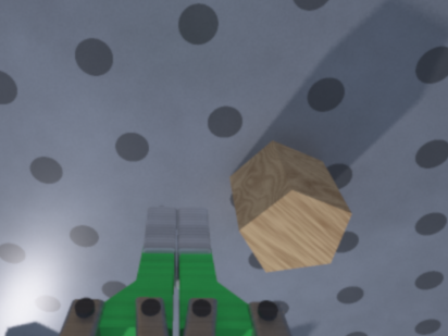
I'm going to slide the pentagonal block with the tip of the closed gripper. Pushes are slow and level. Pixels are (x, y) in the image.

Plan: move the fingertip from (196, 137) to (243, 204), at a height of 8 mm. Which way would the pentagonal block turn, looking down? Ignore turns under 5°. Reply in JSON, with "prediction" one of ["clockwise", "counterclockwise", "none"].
{"prediction": "counterclockwise"}
